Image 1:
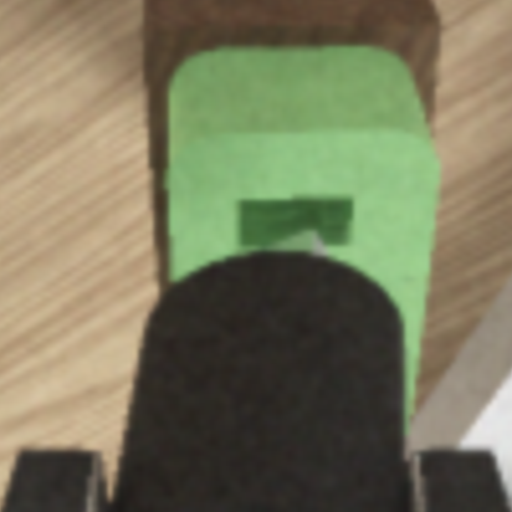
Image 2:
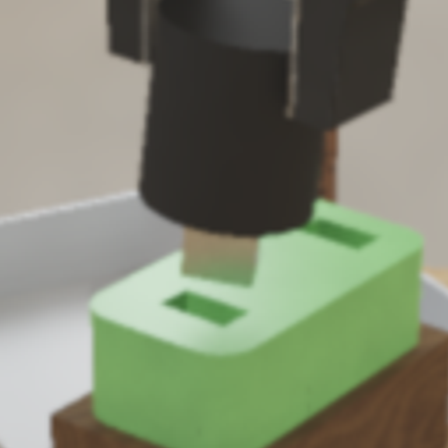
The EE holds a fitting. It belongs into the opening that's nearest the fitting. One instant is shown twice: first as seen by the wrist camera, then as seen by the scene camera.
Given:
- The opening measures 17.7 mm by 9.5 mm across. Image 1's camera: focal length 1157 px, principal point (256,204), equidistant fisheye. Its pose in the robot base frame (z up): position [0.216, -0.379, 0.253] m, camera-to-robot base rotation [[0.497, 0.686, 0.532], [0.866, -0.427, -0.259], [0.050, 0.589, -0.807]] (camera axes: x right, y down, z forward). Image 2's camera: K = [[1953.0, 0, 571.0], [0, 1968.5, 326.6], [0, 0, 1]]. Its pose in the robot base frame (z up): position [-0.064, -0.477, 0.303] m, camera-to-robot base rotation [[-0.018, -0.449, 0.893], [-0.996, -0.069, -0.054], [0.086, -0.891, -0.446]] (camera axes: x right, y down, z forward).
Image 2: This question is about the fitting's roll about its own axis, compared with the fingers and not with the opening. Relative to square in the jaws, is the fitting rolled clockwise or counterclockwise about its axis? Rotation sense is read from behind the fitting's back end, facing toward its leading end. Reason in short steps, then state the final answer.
Across its leading end, its midline runs from (184,268) to (252,280)
Square in the fingers, that would run from (191,261) to (246,288)
So it's rolled about 28° counterclockwise
Answer: Counterclockwise
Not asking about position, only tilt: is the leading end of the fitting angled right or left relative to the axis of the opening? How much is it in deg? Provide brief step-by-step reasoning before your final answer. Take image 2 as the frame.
Leading end at (218,274)
50 mm back along its center line: (243,57)
If it were straight, that would be at (220,49)
The difference has a component of 23.6 px right
At about 5.04 px/mm, that's 23.6 / 5.04 = 4.7 mm
Its back end leans asin(4.7 / 50) = 5° that way, so its leading end points left
Answer: Left, 5 degrees
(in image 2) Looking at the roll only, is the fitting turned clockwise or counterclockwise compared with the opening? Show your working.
Across its leading end, its midline runs from (184,268) to (252,280)
Matched to the opening, that would run from (191,261) to (246,288)
So it's rolled about 28° counterclockwise
Answer: Counterclockwise
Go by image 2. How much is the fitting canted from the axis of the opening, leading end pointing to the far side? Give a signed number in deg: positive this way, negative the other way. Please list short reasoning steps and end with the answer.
Leading end at (218,274)
50 mm back along its center line: (243,57)
If it were straight, that would be at (220,49)
The difference has a component of 6.0 px to the near side
At about 1.67 px/mm, that's 6.0 / 1.67 = 3.6 mm
Its back end leans asin(3.6 / 50) = 4° that way, so its leading end points to the far side
Answer: 4
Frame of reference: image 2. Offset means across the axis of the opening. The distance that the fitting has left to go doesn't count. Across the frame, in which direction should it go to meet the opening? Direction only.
left
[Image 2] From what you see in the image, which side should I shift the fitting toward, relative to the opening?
The left
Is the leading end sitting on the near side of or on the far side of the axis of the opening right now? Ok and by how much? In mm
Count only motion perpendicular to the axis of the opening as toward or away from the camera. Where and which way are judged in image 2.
Near side, 1.1 mm
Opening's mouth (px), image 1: (294,223)
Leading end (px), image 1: (279,262)
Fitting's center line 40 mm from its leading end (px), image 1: (261,466)
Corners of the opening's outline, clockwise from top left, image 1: (237,199), (353,196), (350,245), (237,249)
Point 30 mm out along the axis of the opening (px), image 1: (311,358)
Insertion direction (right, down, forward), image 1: [-0.05, -0.59, 0.81]
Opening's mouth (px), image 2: (204,307)
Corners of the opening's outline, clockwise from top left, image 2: (158,303), (186,288), (251,311), (223,327)
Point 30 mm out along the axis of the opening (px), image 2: (205,178)
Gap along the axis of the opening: 8.4 mm
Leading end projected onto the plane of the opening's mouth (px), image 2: (218,310)
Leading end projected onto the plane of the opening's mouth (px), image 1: (275,228)
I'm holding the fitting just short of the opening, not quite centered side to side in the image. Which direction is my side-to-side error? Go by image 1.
Leftward.
